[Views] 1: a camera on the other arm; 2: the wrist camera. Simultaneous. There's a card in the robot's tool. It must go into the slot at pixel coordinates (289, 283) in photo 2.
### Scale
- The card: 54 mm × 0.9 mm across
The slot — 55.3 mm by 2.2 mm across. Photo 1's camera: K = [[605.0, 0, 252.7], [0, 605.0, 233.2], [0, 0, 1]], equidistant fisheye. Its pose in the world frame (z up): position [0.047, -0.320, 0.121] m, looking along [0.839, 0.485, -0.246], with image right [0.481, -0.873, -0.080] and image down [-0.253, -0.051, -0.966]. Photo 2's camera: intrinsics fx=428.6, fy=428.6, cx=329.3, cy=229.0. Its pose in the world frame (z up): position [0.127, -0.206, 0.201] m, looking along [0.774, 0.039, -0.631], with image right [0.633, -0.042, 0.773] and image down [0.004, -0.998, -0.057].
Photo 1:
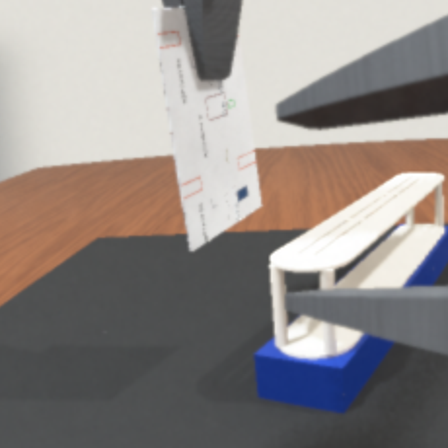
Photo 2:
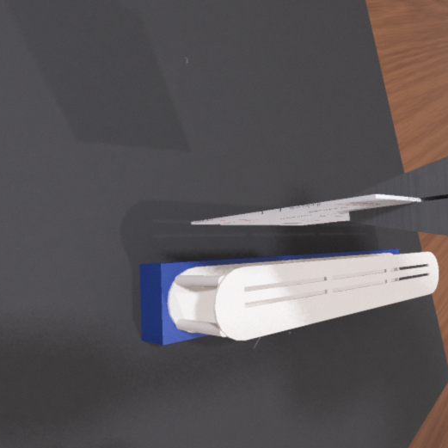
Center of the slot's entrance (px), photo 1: (324, 235)
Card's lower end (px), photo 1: (229, 227)
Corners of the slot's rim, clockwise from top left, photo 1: (294, 253), (345, 220), (349, 220), (300, 254)
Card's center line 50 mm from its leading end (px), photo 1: (210, 101)
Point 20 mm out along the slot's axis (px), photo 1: (322, 188)
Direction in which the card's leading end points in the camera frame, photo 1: [0.13, 0.94, 0.32]
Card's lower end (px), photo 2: (252, 223)
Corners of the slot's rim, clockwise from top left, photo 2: (244, 286), (326, 276), (326, 280), (244, 292)
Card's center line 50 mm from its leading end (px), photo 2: (341, 213)
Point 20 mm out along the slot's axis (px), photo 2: (321, 284)
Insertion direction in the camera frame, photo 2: [-0.77, 0.06, 0.63]
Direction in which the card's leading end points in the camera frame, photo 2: [-0.71, 0.06, 0.70]
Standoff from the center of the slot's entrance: 10.1 mm
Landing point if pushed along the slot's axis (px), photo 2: (236, 225)
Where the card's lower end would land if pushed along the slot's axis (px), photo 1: (231, 251)
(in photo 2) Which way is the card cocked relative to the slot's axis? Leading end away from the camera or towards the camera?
Away
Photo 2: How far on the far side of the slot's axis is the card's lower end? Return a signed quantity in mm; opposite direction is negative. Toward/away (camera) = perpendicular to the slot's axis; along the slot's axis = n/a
-31.2
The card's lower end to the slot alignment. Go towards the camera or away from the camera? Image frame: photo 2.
Away
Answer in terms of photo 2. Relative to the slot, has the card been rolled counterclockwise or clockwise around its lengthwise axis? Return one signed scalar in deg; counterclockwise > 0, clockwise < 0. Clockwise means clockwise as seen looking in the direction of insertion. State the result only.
0
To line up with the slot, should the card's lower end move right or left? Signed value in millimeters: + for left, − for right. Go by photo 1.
-38.5
